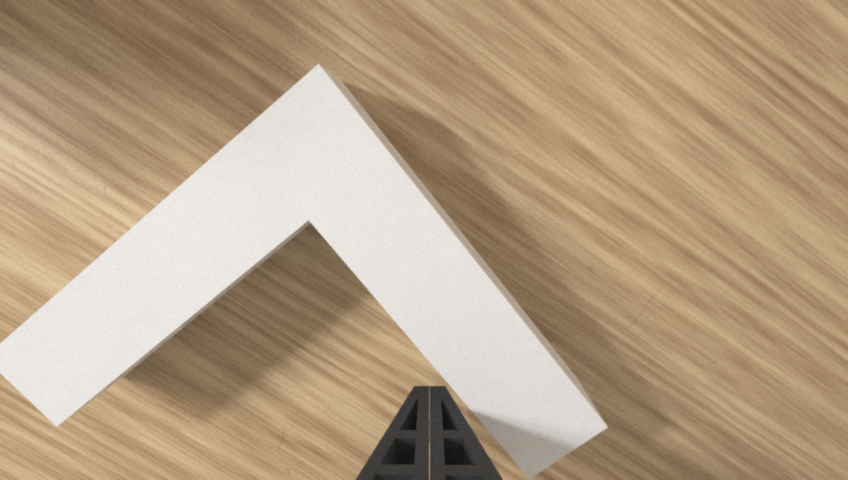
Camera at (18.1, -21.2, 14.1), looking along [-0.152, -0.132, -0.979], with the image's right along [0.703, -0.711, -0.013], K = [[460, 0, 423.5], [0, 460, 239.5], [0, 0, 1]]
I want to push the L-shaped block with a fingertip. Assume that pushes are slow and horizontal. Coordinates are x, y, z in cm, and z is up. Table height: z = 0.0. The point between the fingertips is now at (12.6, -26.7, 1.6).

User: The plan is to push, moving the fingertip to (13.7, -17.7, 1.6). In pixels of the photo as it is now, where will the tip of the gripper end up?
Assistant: (224, 170)

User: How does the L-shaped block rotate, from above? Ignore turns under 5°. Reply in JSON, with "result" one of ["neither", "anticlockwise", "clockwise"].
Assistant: {"result": "neither"}

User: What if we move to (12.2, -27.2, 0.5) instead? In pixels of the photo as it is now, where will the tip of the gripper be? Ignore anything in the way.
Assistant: (433, 407)
